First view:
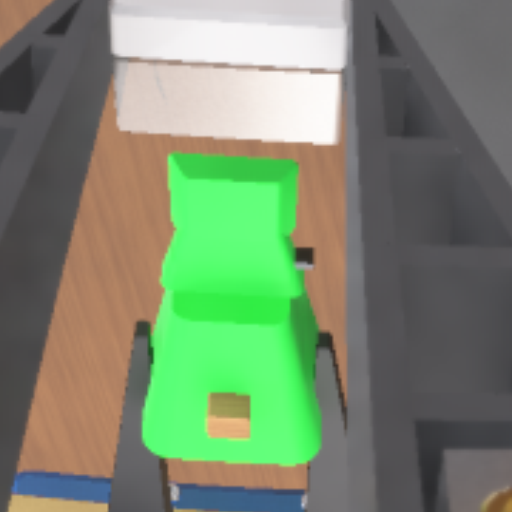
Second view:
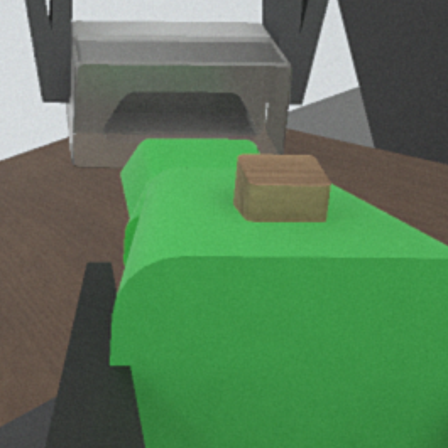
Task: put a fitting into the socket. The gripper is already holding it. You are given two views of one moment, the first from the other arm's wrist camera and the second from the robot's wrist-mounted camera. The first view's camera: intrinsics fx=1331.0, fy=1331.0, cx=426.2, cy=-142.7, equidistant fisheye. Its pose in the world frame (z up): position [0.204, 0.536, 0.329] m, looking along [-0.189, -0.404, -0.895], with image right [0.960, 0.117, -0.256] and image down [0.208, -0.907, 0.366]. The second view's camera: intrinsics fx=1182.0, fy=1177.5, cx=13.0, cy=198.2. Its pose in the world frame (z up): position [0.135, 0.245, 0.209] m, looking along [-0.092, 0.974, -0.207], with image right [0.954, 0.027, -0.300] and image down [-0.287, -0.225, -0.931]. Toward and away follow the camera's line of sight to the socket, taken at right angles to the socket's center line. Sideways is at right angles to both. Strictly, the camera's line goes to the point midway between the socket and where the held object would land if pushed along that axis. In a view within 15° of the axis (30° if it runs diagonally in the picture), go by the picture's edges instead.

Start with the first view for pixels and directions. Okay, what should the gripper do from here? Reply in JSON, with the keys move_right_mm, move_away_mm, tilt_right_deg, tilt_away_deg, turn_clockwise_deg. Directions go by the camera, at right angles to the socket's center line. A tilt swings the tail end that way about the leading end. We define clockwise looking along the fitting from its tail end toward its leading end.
{"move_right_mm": 0.0, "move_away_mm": 0.0, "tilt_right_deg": 0, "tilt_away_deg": 0, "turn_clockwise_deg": 0}
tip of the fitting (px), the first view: (232, 168)
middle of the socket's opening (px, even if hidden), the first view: (232, 97)
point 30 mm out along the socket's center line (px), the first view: (232, 224)
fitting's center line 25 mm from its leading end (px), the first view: (232, 264)
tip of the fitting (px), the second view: (195, 156)
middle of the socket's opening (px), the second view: (180, 117)
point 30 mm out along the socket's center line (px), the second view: (210, 197)
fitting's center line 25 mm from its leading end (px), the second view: (224, 234)
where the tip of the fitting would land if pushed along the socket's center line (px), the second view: (180, 117)
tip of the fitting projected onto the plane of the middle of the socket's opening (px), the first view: (232, 97)
